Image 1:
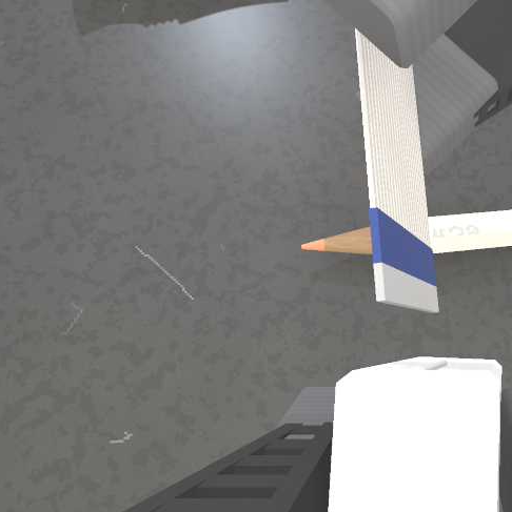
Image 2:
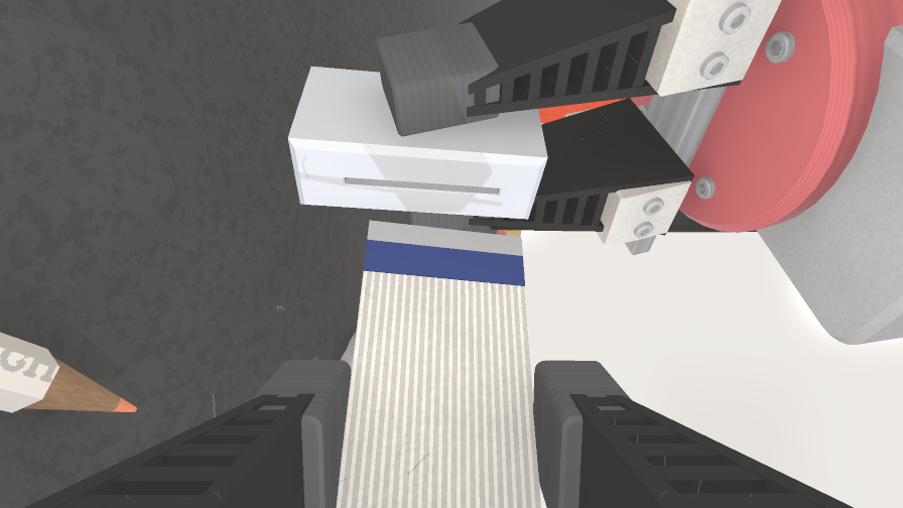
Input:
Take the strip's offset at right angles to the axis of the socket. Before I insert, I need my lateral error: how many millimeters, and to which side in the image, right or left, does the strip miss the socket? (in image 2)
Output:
4.5 mm, right

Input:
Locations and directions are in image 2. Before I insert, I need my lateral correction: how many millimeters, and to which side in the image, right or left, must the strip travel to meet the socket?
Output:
4.5 mm, left

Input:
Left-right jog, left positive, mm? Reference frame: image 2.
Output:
4.5 mm

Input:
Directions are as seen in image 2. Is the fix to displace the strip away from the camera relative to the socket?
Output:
No

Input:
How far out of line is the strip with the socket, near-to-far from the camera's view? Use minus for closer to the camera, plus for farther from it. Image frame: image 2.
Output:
+3.6 mm

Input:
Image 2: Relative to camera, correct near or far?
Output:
Near

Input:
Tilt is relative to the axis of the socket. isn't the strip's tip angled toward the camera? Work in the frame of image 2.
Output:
yes

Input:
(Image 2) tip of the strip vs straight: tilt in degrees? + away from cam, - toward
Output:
-8.0°

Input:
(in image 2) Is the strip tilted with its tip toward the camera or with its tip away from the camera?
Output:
It's tilted 8.0° with its tip toward the camera.

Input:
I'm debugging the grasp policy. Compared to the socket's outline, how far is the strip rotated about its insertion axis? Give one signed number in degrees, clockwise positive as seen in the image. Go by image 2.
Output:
4.6°

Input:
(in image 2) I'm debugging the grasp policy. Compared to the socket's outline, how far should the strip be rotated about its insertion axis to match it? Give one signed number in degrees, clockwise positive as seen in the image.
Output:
-4.6°

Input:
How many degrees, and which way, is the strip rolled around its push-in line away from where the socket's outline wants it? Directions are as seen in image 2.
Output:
4.6° clockwise.

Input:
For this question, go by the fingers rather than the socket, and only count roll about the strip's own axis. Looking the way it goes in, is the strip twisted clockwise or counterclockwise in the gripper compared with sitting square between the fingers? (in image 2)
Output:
It's twisted clockwise in the gripper.

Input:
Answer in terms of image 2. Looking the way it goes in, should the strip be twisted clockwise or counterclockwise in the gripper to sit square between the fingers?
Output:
It should be twisted counterclockwise in the gripper.

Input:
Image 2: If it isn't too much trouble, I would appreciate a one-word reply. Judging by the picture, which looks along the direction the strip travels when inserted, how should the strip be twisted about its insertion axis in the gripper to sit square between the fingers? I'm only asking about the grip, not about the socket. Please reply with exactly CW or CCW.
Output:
CCW
